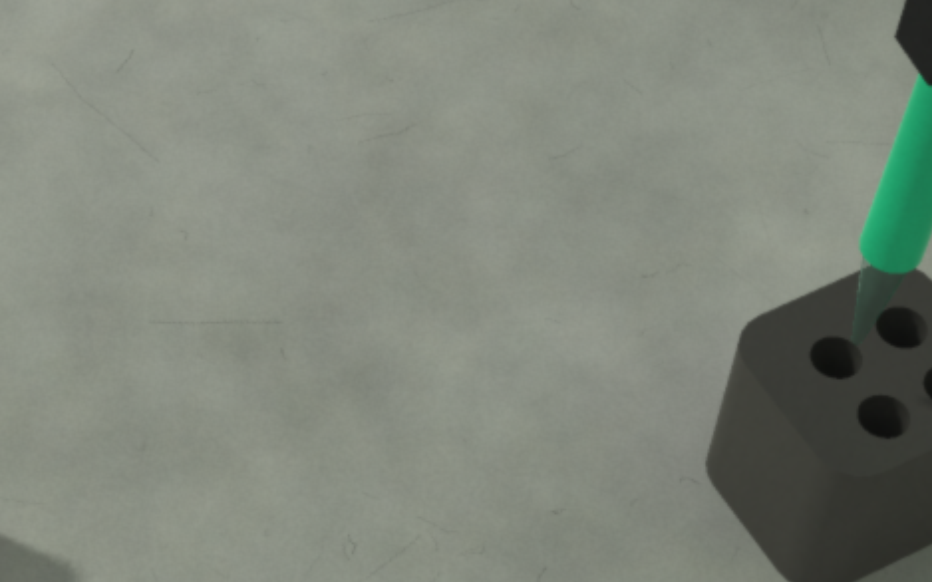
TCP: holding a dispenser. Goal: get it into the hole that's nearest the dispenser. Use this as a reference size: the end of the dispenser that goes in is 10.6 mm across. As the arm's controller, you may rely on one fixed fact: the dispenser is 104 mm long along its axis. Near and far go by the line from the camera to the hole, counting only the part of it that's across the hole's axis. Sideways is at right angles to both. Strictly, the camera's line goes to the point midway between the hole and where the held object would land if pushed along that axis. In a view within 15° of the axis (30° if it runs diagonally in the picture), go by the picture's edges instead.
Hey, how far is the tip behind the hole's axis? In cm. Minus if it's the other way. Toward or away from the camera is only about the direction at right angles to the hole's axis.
-0.4
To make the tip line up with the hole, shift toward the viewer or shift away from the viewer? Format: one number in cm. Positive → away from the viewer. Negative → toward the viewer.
0.4
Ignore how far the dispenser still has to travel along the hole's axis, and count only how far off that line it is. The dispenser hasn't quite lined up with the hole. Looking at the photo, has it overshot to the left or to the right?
It has overshot to the right.
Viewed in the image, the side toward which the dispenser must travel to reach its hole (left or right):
Left
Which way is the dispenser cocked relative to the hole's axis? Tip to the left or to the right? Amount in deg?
1° left
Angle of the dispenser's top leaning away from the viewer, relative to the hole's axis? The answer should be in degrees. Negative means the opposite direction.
1
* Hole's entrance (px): (836, 357)
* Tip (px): (856, 341)
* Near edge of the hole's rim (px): (829, 377)
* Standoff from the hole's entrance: 1.2 cm
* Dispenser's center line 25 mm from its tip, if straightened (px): (880, 268)
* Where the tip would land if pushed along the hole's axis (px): (845, 374)
